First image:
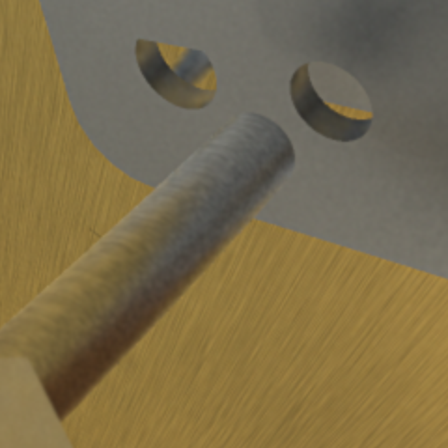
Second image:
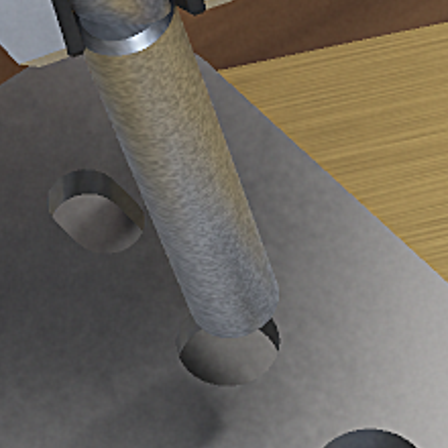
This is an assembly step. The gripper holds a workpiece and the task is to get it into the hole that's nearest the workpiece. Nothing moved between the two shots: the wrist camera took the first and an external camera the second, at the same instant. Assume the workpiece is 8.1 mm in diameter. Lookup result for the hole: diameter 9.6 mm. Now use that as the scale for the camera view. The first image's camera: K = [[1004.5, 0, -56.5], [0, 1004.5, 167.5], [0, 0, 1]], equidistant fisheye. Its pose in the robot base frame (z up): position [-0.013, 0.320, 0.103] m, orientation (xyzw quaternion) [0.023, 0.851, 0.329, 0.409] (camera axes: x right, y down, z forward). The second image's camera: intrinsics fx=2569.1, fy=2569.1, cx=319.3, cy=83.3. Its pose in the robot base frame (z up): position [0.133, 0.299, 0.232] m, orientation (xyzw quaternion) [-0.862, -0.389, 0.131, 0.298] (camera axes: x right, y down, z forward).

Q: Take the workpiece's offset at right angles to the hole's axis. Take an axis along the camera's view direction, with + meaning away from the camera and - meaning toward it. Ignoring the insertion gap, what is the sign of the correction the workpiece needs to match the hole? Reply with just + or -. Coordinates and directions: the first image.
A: -
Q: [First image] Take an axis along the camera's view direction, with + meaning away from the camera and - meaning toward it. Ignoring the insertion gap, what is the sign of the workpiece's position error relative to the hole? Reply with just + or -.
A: +
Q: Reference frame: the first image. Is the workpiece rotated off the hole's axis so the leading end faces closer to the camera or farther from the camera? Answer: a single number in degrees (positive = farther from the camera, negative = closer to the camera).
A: 10
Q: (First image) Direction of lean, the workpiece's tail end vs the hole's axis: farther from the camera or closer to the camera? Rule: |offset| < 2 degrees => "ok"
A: Closer
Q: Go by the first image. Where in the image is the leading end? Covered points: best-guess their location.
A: [260, 147]
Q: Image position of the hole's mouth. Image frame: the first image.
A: [330, 102]
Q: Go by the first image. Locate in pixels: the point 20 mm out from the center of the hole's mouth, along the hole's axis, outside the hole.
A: [228, 222]
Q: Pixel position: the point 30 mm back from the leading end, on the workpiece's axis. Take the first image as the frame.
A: [83, 324]
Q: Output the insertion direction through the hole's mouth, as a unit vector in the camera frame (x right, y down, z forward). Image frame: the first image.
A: [0.68, -0.58, 0.45]
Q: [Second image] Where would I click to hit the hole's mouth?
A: [228, 341]
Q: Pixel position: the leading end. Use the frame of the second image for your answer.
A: [236, 303]
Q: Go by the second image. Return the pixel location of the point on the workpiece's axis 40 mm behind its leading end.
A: [133, 40]
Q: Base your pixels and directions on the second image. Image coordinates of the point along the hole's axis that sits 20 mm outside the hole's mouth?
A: [223, 218]
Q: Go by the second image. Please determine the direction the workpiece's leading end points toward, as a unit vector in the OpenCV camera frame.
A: [0.17, 0.58, 0.80]
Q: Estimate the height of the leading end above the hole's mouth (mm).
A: 10 mm
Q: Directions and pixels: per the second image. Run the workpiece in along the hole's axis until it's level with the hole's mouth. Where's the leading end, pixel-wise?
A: [238, 362]
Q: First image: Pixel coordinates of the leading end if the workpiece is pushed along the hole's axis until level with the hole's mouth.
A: [309, 91]
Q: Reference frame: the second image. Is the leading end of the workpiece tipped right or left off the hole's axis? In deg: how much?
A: Right, 10 degrees
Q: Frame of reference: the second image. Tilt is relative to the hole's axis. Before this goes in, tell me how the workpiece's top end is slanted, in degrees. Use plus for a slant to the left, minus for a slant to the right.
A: +10°
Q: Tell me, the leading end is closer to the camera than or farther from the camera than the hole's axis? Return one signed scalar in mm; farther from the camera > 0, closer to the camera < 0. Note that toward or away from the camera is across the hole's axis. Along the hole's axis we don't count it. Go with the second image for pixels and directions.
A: -2
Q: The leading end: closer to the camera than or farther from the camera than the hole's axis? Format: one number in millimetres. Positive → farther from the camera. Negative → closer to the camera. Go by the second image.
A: -2
